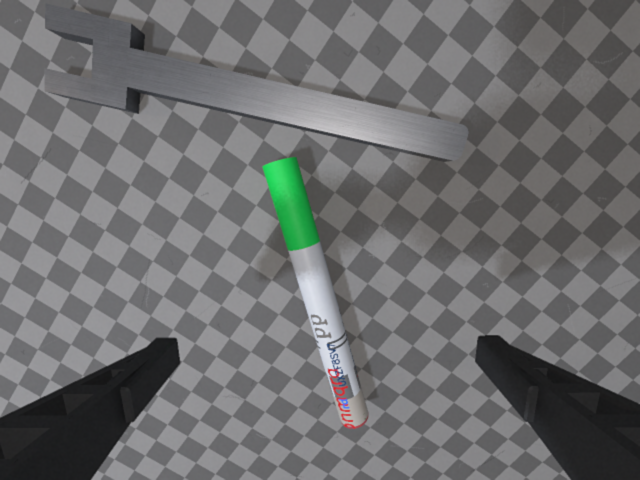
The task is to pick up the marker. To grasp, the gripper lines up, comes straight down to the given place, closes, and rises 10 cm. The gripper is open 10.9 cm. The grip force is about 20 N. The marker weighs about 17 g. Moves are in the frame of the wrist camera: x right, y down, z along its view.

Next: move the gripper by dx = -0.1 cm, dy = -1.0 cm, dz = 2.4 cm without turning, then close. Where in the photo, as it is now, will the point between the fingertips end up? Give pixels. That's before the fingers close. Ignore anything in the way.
(323, 307)

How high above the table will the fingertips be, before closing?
2.2 cm

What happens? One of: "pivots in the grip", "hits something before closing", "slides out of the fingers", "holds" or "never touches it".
never touches it

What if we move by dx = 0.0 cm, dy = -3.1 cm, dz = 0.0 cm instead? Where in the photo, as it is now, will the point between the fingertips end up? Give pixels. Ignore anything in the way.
(326, 266)

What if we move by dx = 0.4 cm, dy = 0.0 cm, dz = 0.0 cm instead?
(336, 349)
